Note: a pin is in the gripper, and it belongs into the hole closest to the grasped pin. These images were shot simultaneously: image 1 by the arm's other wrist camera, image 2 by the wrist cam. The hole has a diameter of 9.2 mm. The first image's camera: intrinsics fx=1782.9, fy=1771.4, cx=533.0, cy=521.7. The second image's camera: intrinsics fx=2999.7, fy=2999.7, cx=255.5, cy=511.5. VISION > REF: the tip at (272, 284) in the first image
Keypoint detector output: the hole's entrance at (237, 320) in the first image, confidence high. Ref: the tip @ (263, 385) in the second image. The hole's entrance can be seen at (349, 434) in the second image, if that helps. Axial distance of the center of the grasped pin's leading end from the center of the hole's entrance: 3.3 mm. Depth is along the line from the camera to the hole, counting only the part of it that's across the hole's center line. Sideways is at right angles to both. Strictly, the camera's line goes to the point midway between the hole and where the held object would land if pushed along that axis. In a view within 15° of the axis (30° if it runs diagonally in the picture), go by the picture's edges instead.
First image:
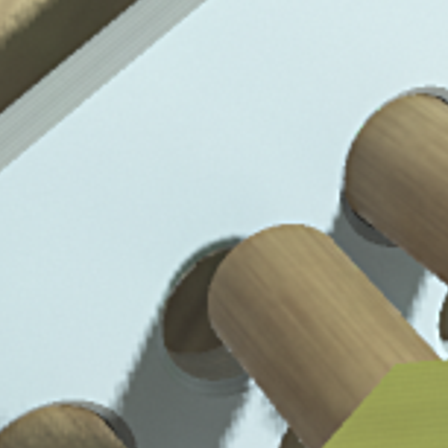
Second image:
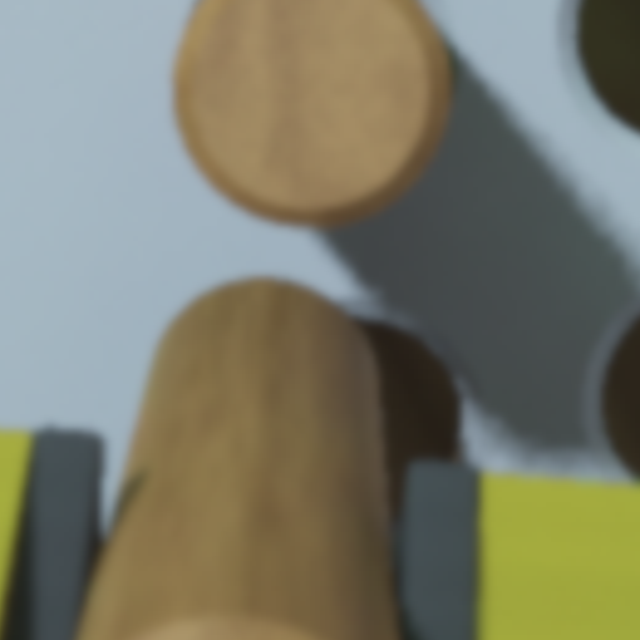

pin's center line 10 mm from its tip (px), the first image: (348, 374)
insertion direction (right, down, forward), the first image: [-0.57, -0.53, 0.63]
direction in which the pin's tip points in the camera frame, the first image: [-0.51, -0.58, 0.63]
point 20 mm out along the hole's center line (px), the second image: (349, 532)
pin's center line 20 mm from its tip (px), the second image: (250, 527)
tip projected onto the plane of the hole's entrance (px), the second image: (265, 373)
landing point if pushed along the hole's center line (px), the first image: (245, 260)
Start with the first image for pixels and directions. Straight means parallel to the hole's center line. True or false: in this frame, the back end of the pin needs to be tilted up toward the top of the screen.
True
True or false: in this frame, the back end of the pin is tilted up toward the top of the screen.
False
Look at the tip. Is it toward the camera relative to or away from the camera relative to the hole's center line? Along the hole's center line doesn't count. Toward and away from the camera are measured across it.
toward
